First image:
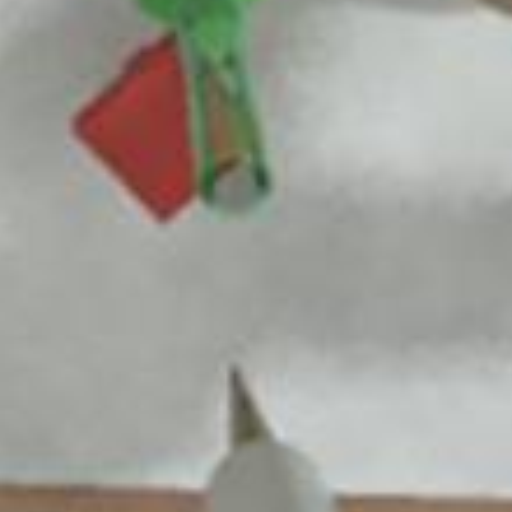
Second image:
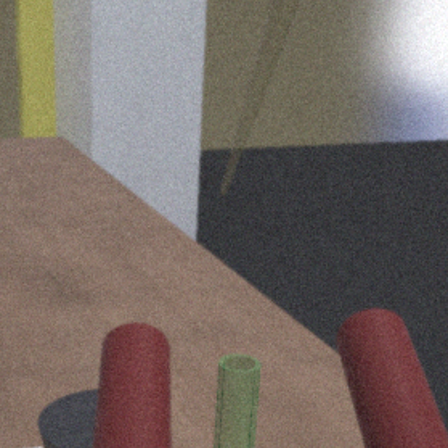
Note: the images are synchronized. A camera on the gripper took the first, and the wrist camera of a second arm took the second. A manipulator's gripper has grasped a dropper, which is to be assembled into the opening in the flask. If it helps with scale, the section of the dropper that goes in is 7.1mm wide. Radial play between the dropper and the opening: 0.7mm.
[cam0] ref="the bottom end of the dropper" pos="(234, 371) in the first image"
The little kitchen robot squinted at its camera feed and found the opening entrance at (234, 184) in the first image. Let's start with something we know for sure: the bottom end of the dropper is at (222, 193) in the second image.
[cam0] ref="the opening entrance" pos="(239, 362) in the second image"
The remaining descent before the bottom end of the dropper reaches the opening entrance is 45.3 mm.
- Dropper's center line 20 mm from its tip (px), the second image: (249, 113)
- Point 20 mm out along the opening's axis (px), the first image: (243, 240)
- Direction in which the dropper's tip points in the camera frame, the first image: [0.00, -0.31, 0.95]
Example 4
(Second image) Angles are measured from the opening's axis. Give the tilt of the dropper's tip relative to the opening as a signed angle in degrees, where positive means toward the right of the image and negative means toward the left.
-15°
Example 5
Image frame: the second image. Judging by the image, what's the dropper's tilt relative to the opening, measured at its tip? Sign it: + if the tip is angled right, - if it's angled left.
-15°
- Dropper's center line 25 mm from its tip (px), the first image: (246, 421)
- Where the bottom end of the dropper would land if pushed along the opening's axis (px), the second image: (213, 360)
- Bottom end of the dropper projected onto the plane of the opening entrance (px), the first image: (217, 226)
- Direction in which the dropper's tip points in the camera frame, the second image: [-0.30, 0.91, 0.28]
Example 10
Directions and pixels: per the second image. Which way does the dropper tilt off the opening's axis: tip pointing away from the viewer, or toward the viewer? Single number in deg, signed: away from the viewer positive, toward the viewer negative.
-6
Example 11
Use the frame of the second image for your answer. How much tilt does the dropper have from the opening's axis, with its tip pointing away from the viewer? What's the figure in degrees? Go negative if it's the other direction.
-6
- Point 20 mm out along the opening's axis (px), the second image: (244, 292)
